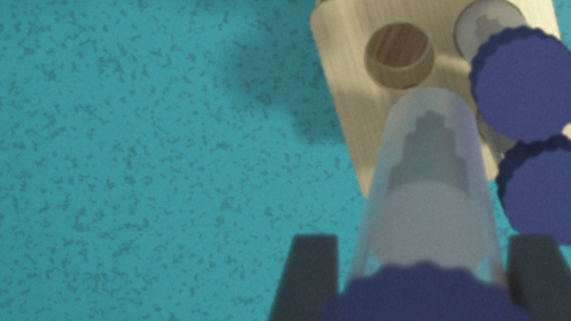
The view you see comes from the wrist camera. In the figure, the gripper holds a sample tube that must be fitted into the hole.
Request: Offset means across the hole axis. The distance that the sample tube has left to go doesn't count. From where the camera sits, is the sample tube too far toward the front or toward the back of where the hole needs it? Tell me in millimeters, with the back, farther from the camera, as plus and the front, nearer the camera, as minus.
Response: +1.3 mm
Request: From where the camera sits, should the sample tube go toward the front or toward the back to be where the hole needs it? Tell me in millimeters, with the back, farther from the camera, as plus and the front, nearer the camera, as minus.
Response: -1.3 mm
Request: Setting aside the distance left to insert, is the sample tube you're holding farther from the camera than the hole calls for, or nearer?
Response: Farther
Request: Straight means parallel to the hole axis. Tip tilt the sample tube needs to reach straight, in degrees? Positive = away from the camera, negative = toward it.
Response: -5°
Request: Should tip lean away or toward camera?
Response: toward
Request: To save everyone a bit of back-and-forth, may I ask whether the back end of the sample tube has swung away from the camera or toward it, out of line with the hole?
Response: Toward
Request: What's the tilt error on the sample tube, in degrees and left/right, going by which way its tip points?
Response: 4° right
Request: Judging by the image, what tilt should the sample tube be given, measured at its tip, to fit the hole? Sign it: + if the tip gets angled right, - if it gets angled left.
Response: -4°
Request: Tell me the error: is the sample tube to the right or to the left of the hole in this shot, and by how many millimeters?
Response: To the right, 5.1 millimeters
